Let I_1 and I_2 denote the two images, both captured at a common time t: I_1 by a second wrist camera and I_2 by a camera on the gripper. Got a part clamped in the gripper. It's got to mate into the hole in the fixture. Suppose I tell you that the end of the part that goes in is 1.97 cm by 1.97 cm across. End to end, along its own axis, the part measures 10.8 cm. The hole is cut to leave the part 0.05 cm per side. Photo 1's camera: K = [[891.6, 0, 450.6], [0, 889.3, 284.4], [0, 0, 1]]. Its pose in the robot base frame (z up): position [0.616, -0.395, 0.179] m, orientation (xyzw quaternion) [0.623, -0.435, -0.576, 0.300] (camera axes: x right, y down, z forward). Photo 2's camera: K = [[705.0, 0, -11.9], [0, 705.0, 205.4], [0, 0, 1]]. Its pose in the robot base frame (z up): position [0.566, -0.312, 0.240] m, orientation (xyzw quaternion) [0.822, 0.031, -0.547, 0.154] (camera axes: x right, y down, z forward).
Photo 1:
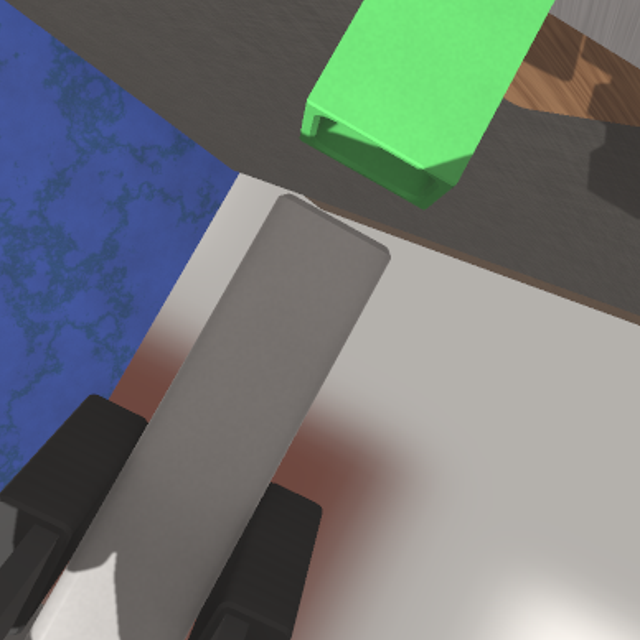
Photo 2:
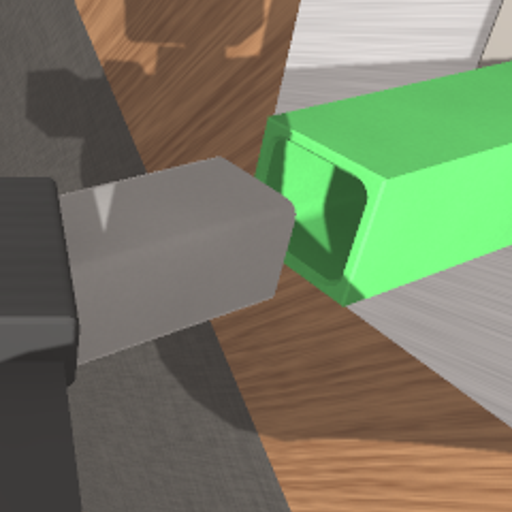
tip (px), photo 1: [334, 227]
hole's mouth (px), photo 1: [371, 161]
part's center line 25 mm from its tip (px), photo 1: [259, 363]
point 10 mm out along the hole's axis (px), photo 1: [342, 213]
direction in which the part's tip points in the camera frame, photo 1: [0.46, -0.87, 0.16]
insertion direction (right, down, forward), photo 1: [0.46, -0.88, 0.16]
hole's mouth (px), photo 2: [303, 210]
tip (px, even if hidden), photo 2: [247, 225]
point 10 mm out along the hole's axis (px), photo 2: [260, 222]
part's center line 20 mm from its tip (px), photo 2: [152, 253]
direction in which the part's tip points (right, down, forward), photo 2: [0.91, -0.22, 0.36]
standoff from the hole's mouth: 12.5 mm
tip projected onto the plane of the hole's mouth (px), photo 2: [301, 209]
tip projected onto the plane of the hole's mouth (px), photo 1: [371, 162]
